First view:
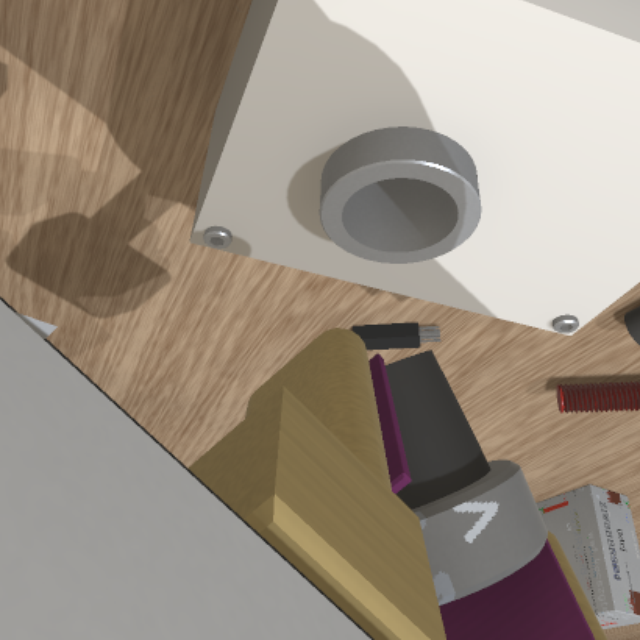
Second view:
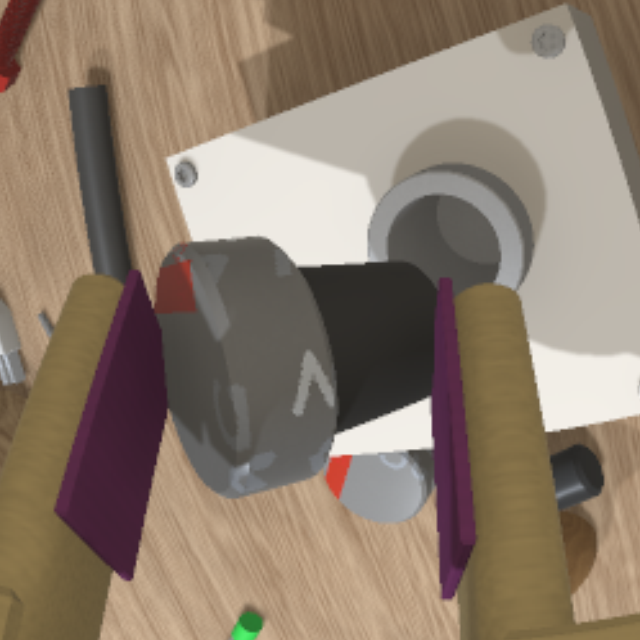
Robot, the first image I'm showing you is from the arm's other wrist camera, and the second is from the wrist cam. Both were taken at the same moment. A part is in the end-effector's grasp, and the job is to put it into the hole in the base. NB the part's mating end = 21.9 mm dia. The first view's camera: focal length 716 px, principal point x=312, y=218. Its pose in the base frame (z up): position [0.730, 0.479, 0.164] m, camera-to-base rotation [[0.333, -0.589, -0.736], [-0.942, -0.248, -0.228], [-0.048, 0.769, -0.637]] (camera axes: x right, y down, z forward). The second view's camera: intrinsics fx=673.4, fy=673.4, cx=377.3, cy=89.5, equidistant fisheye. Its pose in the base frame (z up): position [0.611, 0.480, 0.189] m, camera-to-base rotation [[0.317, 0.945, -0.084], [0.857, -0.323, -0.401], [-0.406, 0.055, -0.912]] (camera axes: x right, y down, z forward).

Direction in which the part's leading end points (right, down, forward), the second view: [0.83, 0.00, 0.55]
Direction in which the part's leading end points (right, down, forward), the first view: [-0.35, -0.90, 0.26]
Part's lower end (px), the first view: x=374, y=372
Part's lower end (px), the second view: x=406, y=330
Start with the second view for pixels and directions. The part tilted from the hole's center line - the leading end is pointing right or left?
Right
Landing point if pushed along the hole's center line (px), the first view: x=373, y=201
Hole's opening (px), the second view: x=442, y=252
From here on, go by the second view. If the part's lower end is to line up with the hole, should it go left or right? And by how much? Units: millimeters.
7.1 mm left
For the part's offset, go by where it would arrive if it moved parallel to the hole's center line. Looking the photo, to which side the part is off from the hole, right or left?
Right
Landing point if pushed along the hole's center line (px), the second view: x=478, y=256
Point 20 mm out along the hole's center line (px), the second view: x=402, y=286
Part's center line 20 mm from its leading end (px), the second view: x=272, y=359
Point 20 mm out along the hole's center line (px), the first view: x=402, y=304
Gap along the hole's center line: 36.0 mm
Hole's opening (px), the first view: x=399, y=217
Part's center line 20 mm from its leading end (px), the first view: x=423, y=498
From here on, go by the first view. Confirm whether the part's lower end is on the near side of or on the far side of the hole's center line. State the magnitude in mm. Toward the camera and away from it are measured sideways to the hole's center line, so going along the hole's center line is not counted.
5.0 mm to the near side
